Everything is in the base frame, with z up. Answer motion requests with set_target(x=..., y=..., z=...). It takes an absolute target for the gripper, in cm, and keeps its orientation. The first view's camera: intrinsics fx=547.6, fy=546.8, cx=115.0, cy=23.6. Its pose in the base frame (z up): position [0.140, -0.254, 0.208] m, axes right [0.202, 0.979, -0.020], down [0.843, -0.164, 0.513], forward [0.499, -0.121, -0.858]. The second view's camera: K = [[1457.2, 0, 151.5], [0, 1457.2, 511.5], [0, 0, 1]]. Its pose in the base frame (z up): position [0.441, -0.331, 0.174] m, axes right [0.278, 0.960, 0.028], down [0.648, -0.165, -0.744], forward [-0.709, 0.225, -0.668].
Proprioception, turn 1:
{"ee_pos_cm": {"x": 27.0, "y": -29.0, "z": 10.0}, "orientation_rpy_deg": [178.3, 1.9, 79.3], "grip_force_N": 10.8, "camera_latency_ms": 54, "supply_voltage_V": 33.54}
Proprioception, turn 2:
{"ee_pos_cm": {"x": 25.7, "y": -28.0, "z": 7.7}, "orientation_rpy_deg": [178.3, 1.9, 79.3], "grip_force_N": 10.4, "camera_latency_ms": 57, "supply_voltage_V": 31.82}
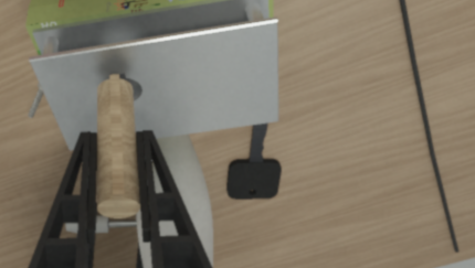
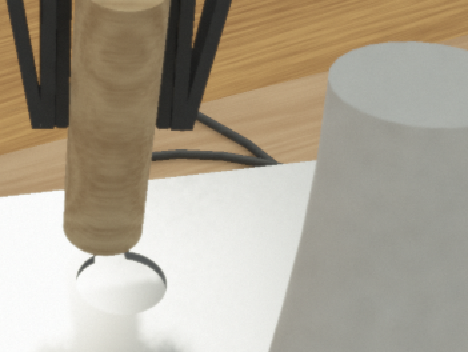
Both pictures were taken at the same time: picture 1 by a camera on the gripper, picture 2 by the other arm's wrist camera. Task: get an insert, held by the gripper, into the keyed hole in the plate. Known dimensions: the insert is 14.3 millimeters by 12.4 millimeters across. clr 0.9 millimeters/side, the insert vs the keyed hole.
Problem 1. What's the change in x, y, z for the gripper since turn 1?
{"x": -1.3, "y": 1.0, "z": -2.3}
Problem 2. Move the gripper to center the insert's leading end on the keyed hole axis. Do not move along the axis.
set_target(x=26.4, y=-27.8, z=7.6)
